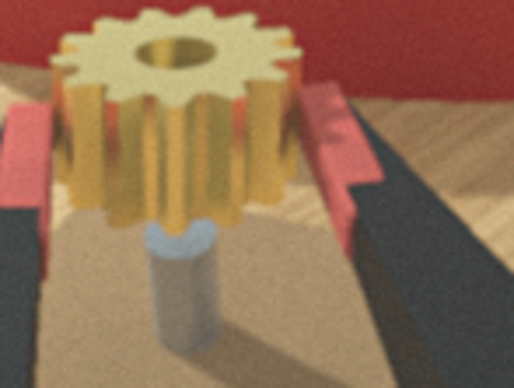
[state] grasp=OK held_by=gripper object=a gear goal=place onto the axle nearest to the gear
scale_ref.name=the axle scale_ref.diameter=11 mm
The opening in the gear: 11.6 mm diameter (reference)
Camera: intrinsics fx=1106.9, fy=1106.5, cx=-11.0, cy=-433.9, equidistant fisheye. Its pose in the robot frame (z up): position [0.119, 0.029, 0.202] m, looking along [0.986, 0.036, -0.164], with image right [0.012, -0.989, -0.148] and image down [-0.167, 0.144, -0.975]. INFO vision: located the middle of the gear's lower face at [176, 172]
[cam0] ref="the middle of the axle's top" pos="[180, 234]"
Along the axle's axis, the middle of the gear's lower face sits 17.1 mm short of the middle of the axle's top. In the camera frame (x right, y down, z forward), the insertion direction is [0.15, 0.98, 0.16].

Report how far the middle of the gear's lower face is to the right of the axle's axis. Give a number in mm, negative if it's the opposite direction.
0.2

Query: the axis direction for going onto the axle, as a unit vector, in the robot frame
[0.00, 0.00, -1.00]

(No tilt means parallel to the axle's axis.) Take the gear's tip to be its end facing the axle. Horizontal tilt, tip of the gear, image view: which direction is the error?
Left

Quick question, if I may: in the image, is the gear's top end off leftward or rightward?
It is off 5° rightward.

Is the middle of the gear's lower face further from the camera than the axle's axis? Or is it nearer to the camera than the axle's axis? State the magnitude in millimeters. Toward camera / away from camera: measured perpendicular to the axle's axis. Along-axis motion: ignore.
nearer, 4.1 mm

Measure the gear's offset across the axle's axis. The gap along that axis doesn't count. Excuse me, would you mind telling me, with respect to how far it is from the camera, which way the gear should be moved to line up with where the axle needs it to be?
Farther from the camera

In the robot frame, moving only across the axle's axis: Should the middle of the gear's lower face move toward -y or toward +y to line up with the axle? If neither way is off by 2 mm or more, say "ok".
ok

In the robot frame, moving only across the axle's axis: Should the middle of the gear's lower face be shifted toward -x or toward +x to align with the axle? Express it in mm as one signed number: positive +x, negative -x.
4.1

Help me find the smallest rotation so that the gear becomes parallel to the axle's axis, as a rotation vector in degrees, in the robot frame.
[-5, -12, 0]

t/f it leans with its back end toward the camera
false

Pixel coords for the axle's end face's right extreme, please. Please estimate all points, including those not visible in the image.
[216, 230]

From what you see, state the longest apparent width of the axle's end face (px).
72 px

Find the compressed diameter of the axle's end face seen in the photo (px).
48 px

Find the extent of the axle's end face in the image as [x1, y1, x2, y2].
[144, 210, 216, 259]

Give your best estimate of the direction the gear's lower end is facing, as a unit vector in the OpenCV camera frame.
[0.05, 1.00, -0.04]

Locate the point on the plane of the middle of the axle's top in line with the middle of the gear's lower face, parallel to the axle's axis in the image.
[183, 252]

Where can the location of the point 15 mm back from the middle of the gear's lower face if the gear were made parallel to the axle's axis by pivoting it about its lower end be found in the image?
[168, 93]
